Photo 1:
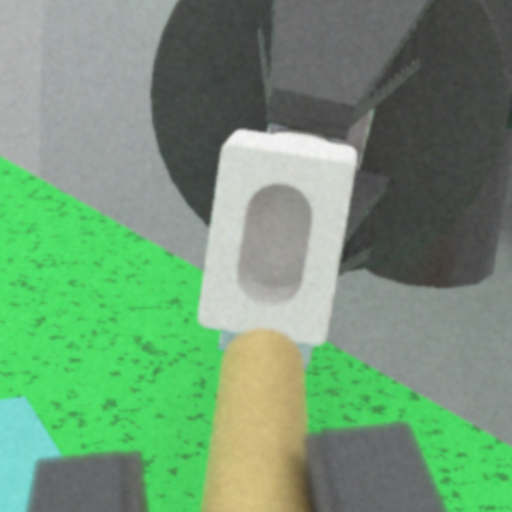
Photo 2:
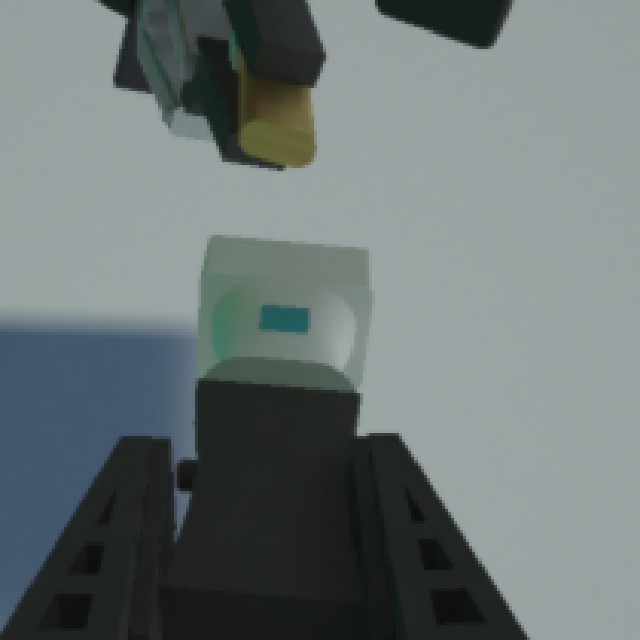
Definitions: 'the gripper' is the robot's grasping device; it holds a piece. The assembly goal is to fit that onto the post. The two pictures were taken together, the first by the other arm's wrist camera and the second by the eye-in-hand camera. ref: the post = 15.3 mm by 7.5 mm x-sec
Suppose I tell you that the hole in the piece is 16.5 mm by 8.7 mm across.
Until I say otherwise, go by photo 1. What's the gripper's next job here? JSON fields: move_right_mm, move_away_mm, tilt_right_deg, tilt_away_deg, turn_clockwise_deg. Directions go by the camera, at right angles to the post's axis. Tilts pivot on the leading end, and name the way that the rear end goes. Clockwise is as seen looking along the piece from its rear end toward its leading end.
{"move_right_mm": 0.0, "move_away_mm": 0.3, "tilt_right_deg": -4, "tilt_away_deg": -4, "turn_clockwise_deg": 12}

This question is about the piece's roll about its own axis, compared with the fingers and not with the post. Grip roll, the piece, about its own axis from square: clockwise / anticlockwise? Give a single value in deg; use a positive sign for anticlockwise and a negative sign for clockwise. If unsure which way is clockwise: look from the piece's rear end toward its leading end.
-5
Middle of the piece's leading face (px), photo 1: (274, 245)
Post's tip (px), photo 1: (265, 405)
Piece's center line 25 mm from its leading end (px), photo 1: (286, 212)
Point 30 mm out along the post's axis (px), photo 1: (270, 305)
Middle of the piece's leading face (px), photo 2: (286, 291)
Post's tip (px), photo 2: (277, 144)
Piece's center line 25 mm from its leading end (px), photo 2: (279, 373)
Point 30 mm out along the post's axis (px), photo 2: (280, 218)
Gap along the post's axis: 54 mm
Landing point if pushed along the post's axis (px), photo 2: (279, 144)
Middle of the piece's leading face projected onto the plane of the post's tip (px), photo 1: (266, 402)

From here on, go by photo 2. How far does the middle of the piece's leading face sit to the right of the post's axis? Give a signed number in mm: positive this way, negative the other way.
0

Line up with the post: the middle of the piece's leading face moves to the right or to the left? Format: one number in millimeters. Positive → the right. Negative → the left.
0
